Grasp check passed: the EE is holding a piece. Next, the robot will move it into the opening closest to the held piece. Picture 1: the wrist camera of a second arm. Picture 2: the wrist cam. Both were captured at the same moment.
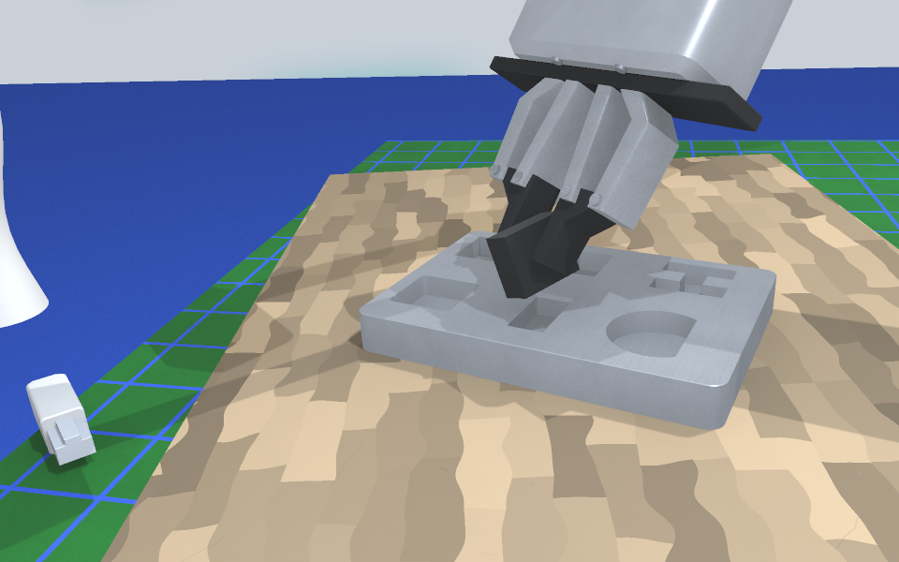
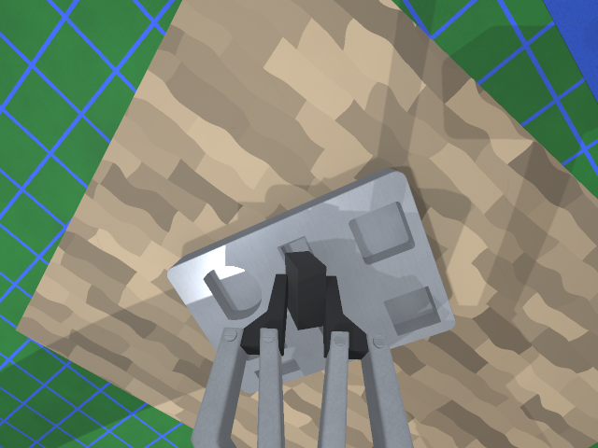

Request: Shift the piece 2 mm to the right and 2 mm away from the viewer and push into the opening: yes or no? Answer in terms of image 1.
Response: No. That move goes the wrong way. Tilt the piece's rear end 18 degrees to the right and 9 degrees toward the viewer, pivoting on its leading end. Twist it 26 degrees anticlockwise, as seen from its rear end. Shift the piece 2 mm to the left and 2 mm away from the viewer. Then push it straight in.
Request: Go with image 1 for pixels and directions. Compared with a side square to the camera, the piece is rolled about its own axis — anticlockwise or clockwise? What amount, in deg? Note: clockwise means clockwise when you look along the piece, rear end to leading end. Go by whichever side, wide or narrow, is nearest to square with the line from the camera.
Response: Anticlockwise, 35 degrees
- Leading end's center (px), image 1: (543, 283)
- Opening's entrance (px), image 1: (538, 311)
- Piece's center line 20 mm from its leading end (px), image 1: (527, 236)
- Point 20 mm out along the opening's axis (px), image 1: (538, 264)
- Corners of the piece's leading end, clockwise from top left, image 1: (506, 298), (559, 269), (579, 269), (526, 298)
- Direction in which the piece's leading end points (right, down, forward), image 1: [0.34, 0.92, 0.20]
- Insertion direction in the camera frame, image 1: [0.06, 0.92, 0.39]
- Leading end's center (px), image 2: (297, 277)
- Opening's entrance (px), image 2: (302, 265)
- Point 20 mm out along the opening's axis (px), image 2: (301, 284)
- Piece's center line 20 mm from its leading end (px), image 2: (308, 293)
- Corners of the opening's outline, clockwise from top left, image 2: (280, 248), (303, 238), (324, 282), (301, 290)
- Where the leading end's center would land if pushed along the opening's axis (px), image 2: (298, 266)
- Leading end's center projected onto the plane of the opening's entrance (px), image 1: (543, 312)
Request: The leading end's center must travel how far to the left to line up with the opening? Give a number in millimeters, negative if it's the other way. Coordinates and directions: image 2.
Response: -3
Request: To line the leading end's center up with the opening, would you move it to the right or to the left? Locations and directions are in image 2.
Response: Right
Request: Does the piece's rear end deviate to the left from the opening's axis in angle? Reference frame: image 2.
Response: No
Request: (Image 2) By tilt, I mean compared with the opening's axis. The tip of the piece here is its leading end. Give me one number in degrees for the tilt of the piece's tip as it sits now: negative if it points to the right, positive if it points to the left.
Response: +18°
